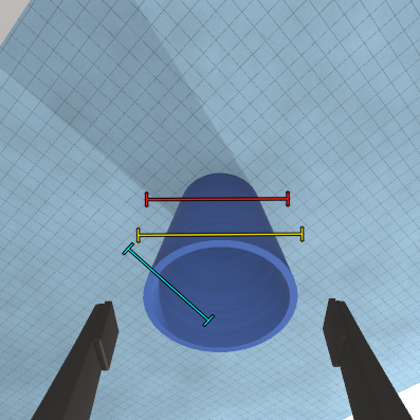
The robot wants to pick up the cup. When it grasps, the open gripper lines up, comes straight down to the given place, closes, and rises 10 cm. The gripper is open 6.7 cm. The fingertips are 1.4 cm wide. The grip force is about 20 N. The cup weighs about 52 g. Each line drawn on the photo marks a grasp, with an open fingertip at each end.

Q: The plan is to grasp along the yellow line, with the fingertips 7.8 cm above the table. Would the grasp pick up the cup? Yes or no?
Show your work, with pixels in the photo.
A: Open fingertips: [138, 235] and [302, 234]
Way in: clear.
The fingers overlap it by 0.3 cm from their tips.
They only catch its edge, so the first finger pushes it aside.
Answer: No
